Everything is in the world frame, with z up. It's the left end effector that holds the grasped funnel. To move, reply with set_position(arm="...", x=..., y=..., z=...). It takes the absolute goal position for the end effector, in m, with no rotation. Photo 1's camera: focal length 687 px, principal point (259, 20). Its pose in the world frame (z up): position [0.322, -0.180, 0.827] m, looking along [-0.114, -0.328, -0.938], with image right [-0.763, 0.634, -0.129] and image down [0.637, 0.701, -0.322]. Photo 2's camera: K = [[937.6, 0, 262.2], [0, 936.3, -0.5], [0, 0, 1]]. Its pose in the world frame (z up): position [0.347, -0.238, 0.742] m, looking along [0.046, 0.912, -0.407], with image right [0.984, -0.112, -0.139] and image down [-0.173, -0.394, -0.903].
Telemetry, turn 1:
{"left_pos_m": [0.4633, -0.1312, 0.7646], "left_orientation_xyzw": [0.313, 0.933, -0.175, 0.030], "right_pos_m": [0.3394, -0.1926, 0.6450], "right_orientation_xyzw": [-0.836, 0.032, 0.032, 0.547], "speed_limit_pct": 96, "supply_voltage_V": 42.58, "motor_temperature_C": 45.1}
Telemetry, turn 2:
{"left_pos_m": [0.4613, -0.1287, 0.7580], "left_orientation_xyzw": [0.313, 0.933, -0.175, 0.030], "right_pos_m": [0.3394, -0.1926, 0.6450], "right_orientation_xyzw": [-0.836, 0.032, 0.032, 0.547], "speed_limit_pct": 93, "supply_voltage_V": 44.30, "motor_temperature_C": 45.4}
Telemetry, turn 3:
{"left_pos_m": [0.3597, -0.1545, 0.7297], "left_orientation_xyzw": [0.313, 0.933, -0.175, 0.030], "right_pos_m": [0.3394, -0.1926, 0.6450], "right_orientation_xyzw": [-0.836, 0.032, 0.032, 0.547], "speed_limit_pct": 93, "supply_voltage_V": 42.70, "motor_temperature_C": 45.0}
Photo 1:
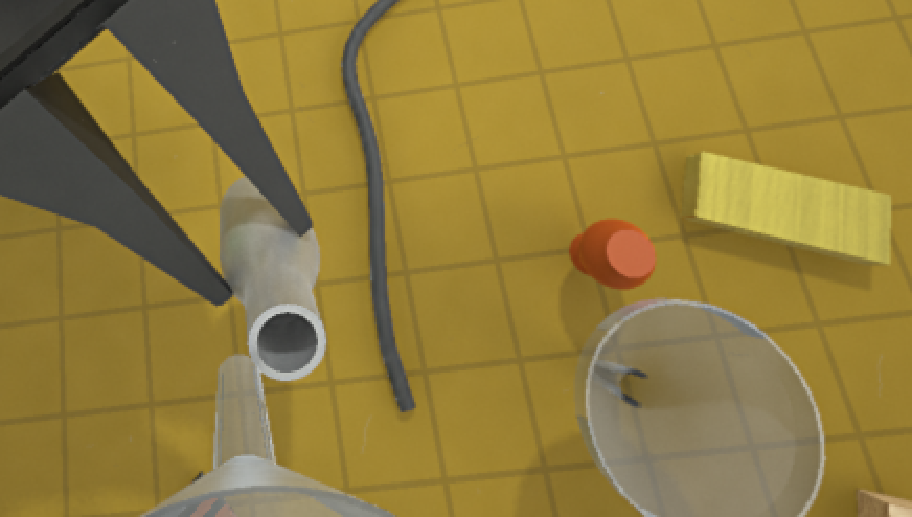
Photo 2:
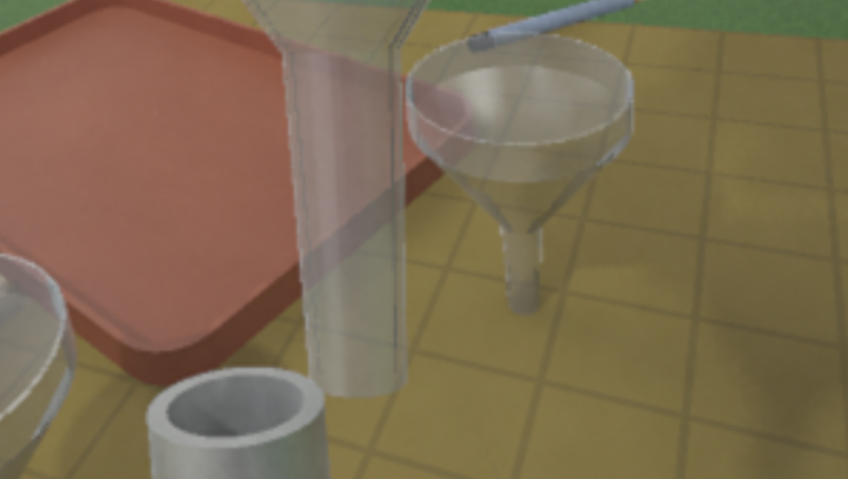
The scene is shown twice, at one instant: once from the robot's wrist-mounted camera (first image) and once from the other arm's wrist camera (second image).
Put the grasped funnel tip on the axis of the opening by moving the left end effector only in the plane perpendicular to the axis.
set_position(arm="left", x=0.3490, y=-0.1521, z=0.7297)

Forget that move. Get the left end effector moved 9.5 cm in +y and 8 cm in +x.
set_position(arm="left", x=0.4397, y=-0.0595, z=0.7297)
